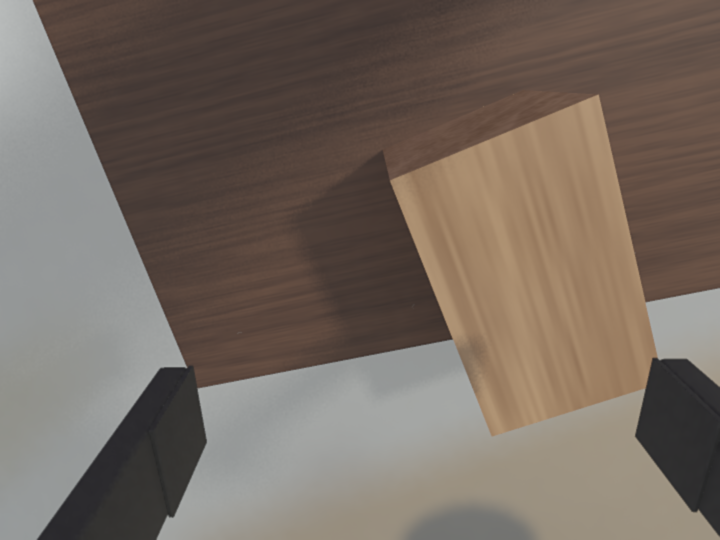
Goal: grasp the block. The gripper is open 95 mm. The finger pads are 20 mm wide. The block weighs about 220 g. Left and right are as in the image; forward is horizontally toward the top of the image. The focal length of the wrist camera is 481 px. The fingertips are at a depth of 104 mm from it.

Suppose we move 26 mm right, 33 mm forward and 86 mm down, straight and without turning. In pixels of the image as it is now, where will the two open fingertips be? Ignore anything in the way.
(338, 178) and (605, 171)

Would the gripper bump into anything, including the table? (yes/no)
yes

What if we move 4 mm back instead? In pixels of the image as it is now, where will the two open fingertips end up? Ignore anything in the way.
(203, 420) and (638, 414)

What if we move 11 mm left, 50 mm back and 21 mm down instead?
(207, 499) and (529, 495)

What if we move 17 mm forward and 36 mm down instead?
(235, 270) and (584, 263)

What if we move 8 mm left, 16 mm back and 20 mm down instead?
(201, 407) and (557, 402)

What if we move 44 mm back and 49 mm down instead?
(261, 421) and (538, 417)
